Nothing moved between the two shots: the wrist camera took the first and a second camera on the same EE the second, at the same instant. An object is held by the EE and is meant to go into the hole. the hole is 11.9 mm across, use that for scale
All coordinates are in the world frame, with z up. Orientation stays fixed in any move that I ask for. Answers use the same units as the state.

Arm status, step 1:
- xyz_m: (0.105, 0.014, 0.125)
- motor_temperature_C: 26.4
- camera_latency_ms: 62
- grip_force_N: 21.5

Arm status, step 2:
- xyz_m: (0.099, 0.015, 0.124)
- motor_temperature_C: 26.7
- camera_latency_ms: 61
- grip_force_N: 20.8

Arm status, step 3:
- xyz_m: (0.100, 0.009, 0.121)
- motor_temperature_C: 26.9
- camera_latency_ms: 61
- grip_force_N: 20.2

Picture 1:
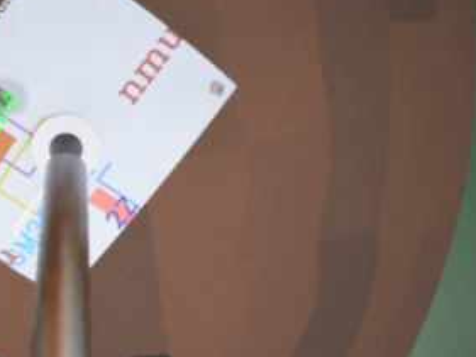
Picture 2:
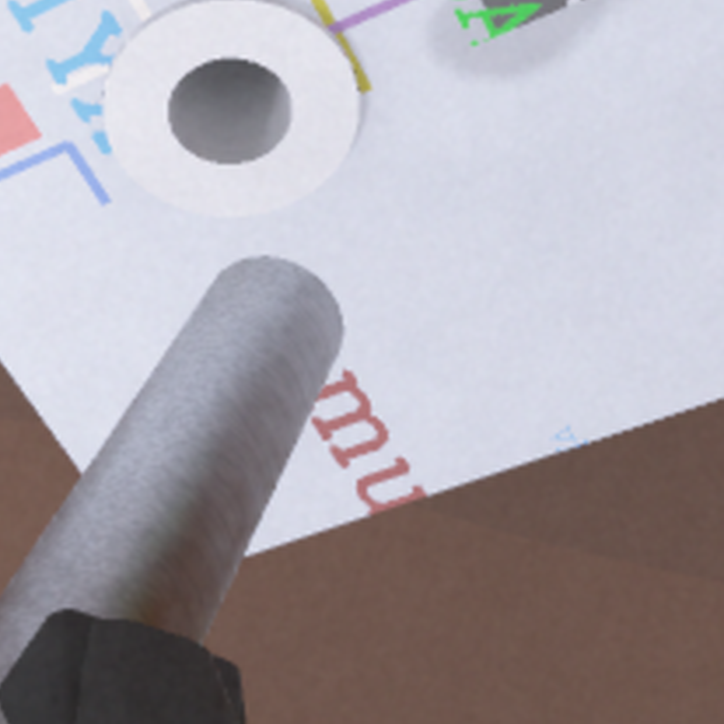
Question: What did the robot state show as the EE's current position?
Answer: (0.100, 0.009, 0.121)

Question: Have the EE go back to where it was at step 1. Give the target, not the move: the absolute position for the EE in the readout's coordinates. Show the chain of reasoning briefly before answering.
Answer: Now at (0.100, 0.009, 0.121)
Move by (0.005, 0.005, 0.004)
x: 0.100 + 0.005 = 0.105
y: 0.009 + 0.005 = 0.014
z: 0.121 + 0.004 = 0.125
Answer: (0.105, 0.014, 0.125)

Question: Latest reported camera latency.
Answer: 61 ms

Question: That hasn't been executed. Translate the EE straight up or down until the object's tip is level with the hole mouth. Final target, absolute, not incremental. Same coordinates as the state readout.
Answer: (0.100, 0.009, 0.091)

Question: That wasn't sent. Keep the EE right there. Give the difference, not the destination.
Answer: (0.000, 0.000, 0.000)
